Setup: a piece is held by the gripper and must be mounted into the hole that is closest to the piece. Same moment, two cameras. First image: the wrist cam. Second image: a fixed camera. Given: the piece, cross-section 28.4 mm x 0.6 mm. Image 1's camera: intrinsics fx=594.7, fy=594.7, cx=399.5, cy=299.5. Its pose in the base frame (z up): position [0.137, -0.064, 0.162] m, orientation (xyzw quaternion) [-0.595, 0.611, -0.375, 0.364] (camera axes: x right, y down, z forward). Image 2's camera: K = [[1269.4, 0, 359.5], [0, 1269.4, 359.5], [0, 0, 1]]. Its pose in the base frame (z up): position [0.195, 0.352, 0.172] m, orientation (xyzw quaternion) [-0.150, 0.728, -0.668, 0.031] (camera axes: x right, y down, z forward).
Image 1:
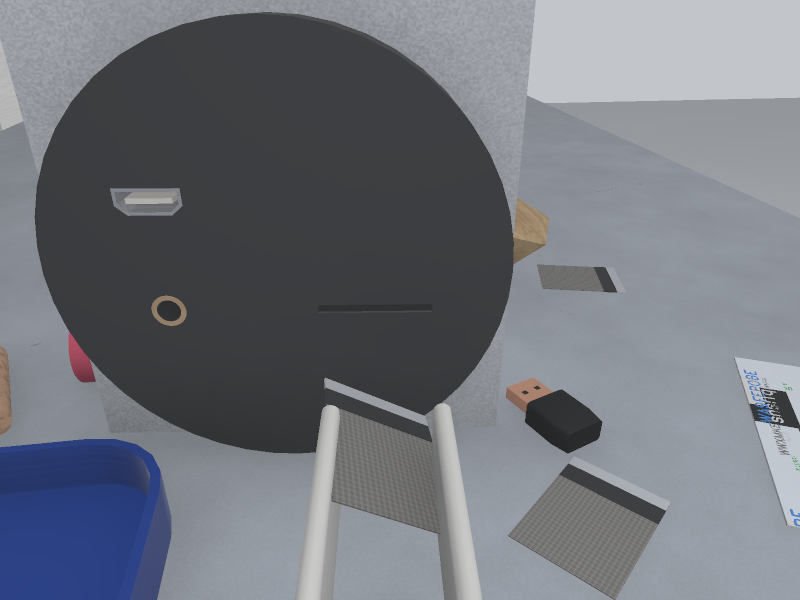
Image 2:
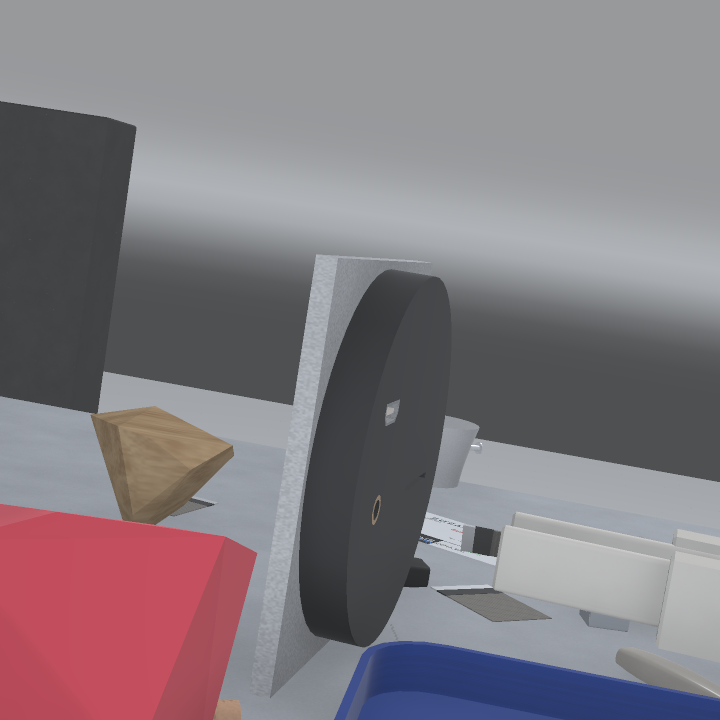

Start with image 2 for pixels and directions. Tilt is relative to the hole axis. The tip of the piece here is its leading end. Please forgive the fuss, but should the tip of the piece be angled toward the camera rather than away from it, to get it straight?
No
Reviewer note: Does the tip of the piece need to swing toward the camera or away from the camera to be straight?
The tip needs to swing 7° away from the camera.
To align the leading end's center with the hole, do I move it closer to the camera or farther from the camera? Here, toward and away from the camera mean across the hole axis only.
closer
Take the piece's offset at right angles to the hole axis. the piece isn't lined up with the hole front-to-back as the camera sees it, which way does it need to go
forward, toward the camera
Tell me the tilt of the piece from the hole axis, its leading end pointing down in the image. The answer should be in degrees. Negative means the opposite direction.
1
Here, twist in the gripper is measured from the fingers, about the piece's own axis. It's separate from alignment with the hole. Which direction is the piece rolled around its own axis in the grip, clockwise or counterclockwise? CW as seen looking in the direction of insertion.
clockwise
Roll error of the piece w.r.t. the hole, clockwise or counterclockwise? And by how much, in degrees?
30 degrees clockwise
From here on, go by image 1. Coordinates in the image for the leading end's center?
(376, 398)
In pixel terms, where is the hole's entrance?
(374, 308)
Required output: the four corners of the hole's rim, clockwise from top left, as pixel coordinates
(317, 306), (431, 304), (431, 310), (318, 312)
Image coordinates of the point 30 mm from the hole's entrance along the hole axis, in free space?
(373, 373)
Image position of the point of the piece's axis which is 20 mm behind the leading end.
(386, 454)
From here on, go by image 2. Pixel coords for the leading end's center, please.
(462, 537)
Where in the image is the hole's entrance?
(415, 481)
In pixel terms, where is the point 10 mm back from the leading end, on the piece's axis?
(491, 543)
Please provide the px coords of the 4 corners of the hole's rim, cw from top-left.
(406, 486), (425, 472), (424, 477), (405, 491)
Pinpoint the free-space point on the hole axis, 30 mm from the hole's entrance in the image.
(503, 500)
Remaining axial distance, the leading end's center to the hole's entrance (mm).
19 mm
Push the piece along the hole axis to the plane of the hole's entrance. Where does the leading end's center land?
(408, 525)
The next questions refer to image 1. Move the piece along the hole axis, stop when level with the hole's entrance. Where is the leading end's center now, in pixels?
(376, 357)
